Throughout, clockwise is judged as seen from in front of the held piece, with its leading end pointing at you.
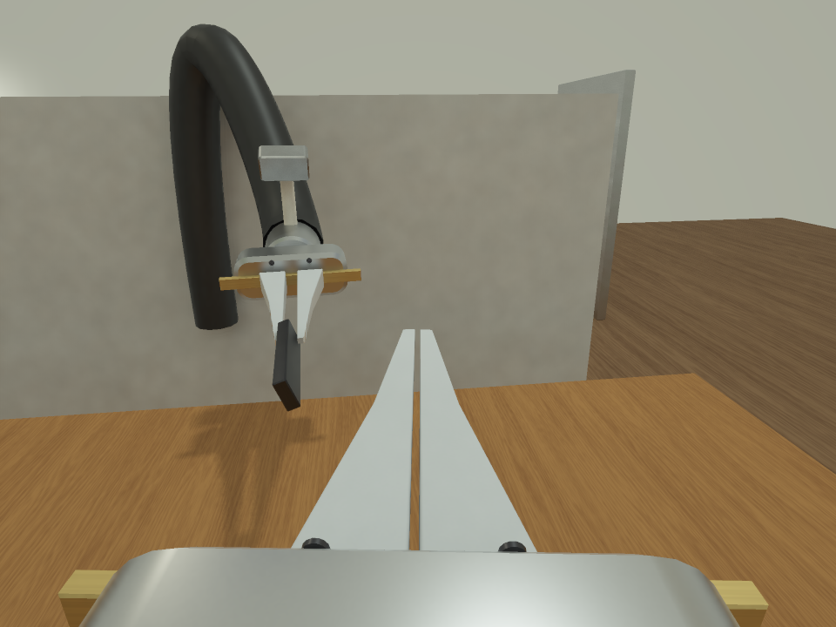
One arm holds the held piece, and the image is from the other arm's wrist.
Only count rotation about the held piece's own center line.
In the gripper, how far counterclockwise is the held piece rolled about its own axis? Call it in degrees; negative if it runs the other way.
19
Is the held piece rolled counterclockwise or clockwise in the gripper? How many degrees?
19° counterclockwise
